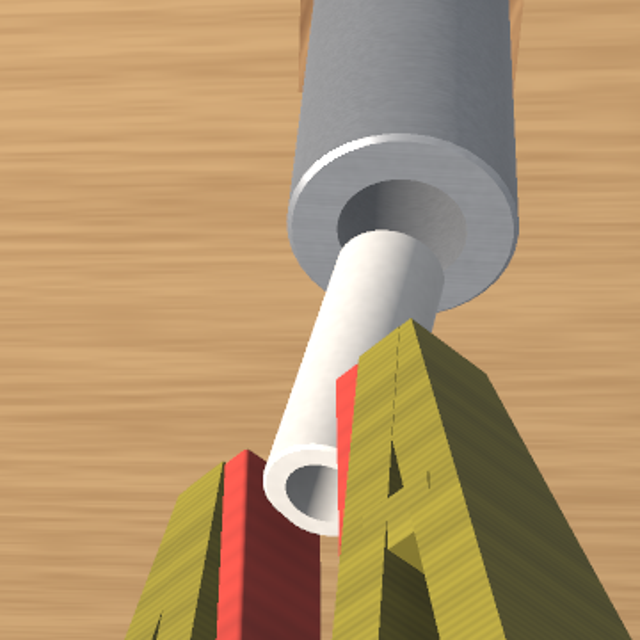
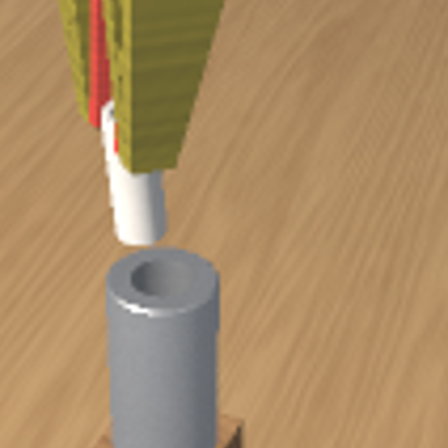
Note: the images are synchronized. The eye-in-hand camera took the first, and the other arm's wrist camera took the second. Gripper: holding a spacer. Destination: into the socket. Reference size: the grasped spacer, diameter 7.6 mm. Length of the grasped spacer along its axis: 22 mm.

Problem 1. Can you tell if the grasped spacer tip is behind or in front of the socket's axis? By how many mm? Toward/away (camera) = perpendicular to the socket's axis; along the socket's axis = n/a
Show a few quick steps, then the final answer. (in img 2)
Img 2: tip at (142, 228), socket at (162, 278)
Img 1: tip at (390, 274), socket at (401, 231)
Let g be the gap along the axis, d the offset away from img 2's camera, and s the offset to the right in img 2
s ≈ -2.9 mm
In img 2 it looks 7.3 mm out along the axis: 0.81 g + 0.58 d = 7.3
In img 1 it looks -0.7 mm across the axis (right is positive): 0.91 d + 0.42 s = -0.7
Solving: g = 8.6 mm, d = 0.6 mm
=> Behind, 0.6 mm

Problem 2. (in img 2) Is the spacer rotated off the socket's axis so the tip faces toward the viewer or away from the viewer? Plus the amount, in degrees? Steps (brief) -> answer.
Tip at (142, 228)
10 mm back along its center line: (135, 176)
If it were straight, that would be at (140, 170)
The difference has a component of 5.0 px toward the viewer
At about 3.68 px/mm, that's 5.0 / 3.68 = 1.4 mm
Its back end leans asin(1.4 / 10) = 8° that way, so its tip points away from the viewer
=> Away, 8°

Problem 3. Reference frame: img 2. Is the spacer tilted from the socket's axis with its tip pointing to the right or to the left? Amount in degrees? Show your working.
Tip at (142, 228)
10 mm back along its center line: (135, 176)
If it were straight, that would be at (140, 170)
The difference has a component of 5.4 px to the left
At about 7.01 px/mm, that's 5.4 / 7.01 = 0.8 mm
Its back end leans asin(0.8 / 10) = 5° that way, so its tip points to the right
=> Right, 5°
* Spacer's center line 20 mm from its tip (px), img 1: (328, 475)
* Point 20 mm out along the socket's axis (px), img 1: (394, 420)
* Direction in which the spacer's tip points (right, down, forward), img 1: [0.26, -0.56, 0.79]
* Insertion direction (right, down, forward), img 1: [0.11, -0.58, 0.81]
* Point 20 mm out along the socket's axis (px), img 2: (161, 163)
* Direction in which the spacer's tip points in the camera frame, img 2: [0.05, 0.75, 0.66]
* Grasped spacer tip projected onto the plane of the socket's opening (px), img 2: (142, 276)
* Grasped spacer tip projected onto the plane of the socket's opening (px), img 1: (393, 200)
